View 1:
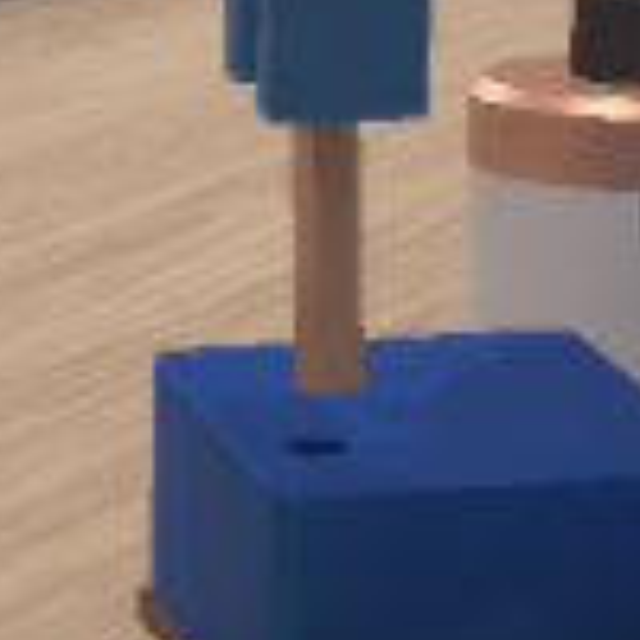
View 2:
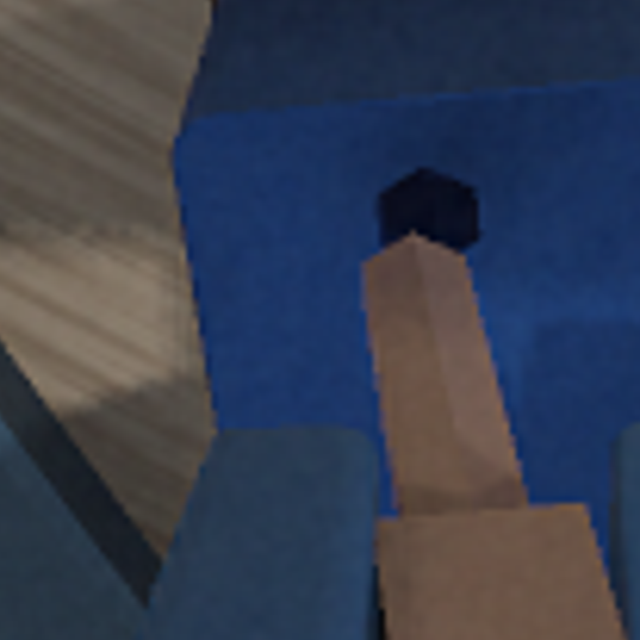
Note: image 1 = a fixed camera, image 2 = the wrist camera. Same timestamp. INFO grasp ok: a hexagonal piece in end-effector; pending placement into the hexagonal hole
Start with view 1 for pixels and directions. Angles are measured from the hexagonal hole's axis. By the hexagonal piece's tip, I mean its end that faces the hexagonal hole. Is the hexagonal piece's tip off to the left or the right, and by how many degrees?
The right, 2°
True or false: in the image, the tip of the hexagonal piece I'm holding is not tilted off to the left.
True
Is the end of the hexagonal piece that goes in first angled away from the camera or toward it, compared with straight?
toward
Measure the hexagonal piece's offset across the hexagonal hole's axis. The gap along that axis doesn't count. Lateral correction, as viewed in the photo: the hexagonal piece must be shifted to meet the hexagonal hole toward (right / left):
Left
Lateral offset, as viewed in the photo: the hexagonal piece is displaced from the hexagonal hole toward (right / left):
Right
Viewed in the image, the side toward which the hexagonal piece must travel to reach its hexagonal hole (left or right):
Left
